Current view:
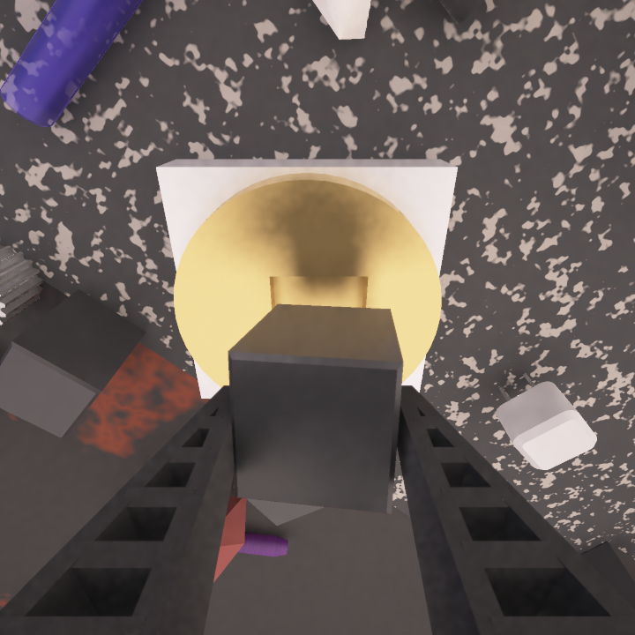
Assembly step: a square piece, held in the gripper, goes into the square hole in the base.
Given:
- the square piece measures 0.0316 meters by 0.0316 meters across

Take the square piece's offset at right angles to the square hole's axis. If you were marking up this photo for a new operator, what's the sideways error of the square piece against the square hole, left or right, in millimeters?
Right, 3.8 mm

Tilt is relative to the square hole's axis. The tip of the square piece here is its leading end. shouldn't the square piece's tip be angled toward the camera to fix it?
yes

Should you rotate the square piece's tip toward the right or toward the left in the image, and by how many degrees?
Toward the left, 7°

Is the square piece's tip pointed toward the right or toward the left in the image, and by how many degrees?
Toward the right, 7°

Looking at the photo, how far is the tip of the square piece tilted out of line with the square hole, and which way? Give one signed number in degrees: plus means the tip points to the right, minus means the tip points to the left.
7°
